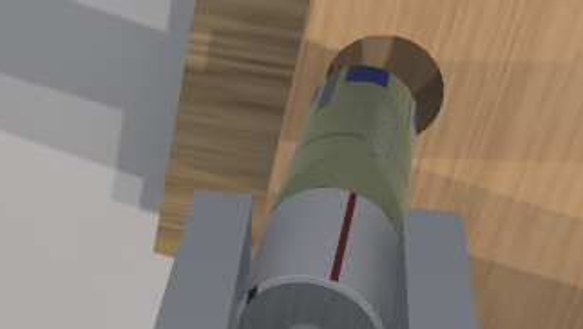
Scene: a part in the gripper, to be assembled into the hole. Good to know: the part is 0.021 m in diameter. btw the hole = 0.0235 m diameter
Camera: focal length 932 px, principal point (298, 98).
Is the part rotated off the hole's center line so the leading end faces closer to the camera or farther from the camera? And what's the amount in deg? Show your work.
If it were straight, the part would be seen about 26° from end-on
It's seen about 26° from end-on
Its rear end leans 26 - 26 = 0°
Answer: 0°
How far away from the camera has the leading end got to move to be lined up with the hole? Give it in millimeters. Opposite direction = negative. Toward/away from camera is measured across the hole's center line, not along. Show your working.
Leading end at (364, 113), hole at (383, 90)
Gap along the axis ≈ 1.9 mm
Pushed straight in, it lands at (364, 109)
Its miss has a component of 21.6 px farther from the camera
Scale that way ≈ 4.57 px/mm
Offset = 21.6 / 4.57 = 4.7 mm
Answer: -4.7
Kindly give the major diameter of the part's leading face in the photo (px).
106
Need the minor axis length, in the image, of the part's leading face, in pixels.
94
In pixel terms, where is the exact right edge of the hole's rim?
(443, 99)
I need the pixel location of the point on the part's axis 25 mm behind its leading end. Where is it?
(349, 175)
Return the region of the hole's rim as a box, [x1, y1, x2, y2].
[324, 35, 443, 143]
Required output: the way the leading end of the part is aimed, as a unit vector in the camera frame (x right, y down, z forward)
[0.17, -0.41, 0.89]
